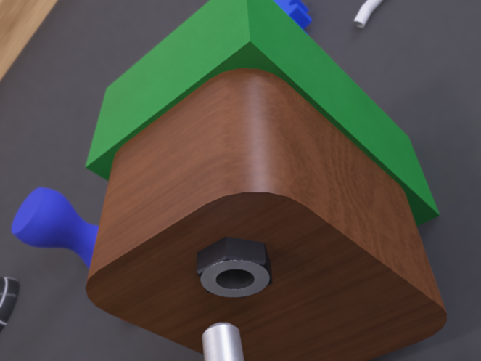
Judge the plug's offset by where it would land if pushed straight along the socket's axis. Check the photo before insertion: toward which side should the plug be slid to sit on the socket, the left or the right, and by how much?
The right, 2.8 mm

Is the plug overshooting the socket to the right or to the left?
left

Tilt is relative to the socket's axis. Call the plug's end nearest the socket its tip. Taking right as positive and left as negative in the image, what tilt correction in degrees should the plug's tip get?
7.4°
